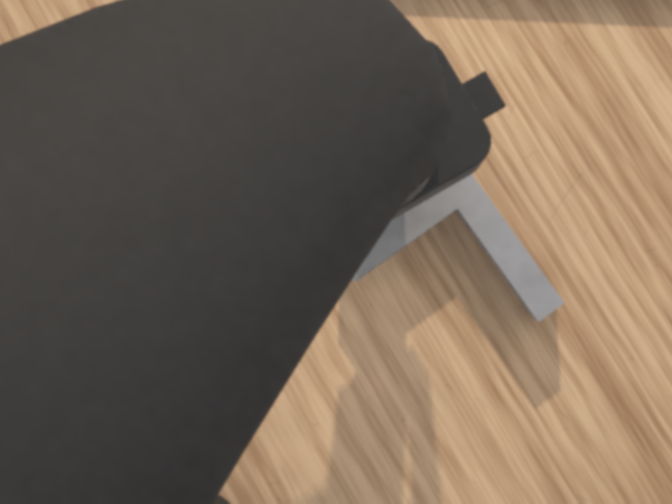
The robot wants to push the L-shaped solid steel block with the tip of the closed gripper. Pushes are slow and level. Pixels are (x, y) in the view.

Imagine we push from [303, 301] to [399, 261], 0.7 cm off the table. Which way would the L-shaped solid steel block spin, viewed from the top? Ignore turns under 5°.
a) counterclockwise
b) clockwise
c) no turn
c
